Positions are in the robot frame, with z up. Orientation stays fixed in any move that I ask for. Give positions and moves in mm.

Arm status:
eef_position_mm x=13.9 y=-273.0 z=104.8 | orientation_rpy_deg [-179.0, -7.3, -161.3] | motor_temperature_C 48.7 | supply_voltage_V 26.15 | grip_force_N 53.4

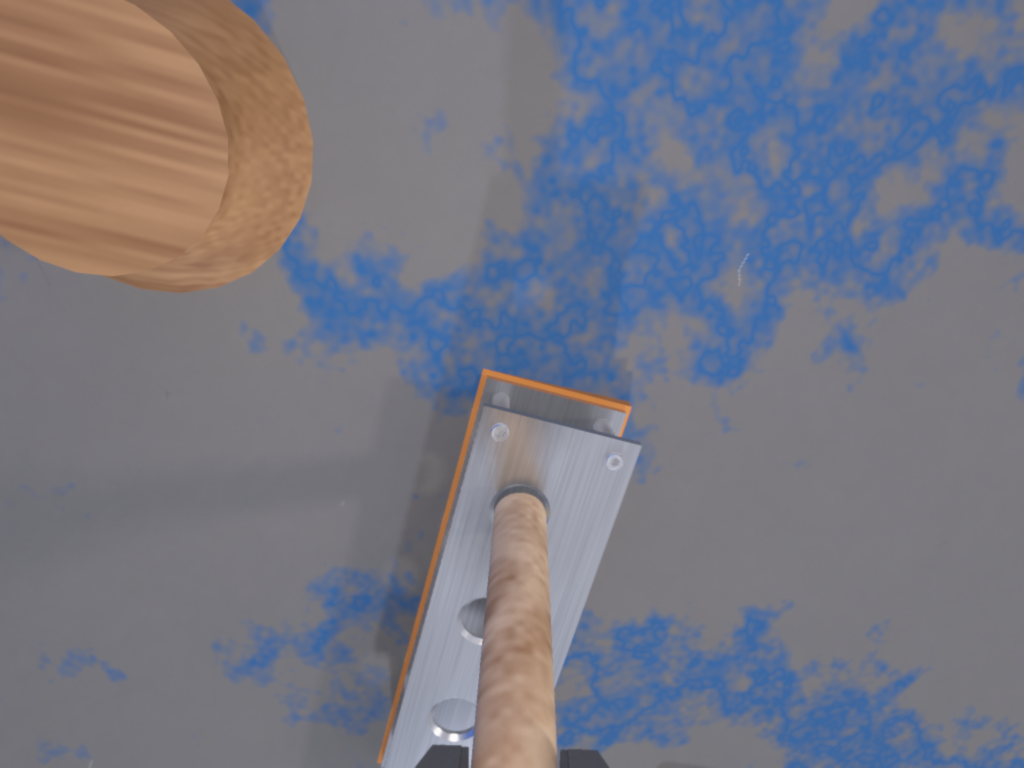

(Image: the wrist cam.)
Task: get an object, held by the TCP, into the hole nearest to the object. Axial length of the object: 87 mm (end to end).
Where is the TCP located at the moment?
x=13.9 y=-273.0 z=104.8

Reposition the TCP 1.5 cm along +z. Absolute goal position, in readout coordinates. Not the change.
x=13.9 y=-273.0 z=119.8
